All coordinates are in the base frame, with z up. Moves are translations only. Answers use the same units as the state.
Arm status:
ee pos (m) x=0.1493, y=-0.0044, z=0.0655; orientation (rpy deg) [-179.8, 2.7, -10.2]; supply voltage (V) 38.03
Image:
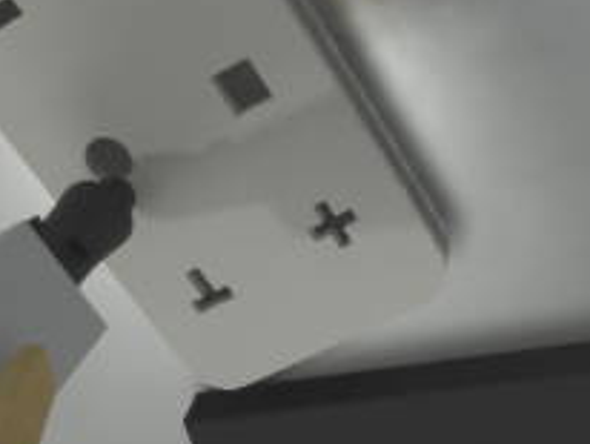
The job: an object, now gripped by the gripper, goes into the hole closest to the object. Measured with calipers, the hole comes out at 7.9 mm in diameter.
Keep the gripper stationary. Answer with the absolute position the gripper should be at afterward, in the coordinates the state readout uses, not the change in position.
x=0.1493, y=-0.0044, z=0.0655
